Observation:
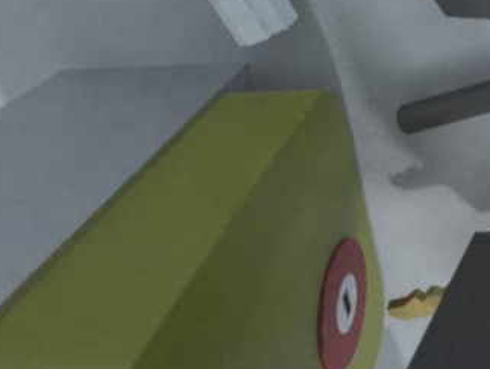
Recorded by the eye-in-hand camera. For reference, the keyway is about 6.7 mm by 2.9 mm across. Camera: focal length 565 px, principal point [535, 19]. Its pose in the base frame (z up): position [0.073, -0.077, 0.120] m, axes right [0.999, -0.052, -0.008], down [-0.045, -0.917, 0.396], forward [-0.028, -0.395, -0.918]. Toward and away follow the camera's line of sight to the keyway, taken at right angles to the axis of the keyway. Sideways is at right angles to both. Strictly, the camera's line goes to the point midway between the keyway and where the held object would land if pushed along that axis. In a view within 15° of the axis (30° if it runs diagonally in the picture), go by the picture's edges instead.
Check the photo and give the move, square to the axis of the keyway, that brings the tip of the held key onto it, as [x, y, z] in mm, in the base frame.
[0.0, 2.0, 0.0]

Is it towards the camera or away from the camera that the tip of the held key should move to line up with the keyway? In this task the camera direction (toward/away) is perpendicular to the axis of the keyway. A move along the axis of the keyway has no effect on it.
towards

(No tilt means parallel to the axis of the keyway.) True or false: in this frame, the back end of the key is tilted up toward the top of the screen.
True

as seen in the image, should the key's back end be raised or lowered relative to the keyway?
it should be lowered.

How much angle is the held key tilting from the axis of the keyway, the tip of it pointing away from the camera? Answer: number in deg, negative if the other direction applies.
6.8

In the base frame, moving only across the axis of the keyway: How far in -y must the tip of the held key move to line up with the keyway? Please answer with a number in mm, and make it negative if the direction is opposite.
-2

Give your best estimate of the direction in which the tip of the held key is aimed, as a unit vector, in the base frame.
[-0.99, -0.17, 0.02]

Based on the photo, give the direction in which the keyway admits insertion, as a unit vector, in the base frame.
[-1.00, 0.00, 0.00]

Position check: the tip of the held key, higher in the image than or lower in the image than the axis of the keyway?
lower

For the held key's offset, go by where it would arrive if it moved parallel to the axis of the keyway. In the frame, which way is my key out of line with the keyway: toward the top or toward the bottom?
bottom
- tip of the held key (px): [389, 308]
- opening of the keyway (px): [346, 303]
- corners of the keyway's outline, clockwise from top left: [346, 287], [351, 308], [347, 318], [342, 297]
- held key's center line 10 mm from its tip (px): [430, 300]
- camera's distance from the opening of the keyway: 15.4 cm
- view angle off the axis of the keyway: 70.8 degrees

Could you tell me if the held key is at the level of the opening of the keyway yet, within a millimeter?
no
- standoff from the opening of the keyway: 10 mm
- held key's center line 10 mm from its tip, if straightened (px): [431, 306]
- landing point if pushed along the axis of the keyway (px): [348, 309]
